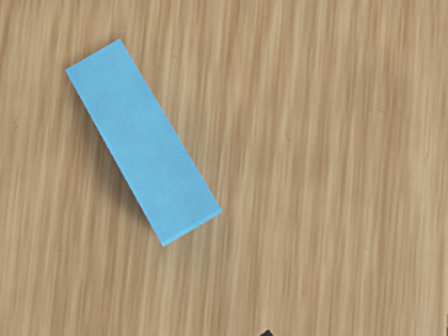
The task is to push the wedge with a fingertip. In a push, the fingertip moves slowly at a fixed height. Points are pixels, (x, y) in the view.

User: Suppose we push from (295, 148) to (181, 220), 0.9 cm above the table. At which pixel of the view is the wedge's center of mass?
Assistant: (155, 163)

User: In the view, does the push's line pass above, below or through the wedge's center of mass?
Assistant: Below it

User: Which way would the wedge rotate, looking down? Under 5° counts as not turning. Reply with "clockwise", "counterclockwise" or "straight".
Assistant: clockwise
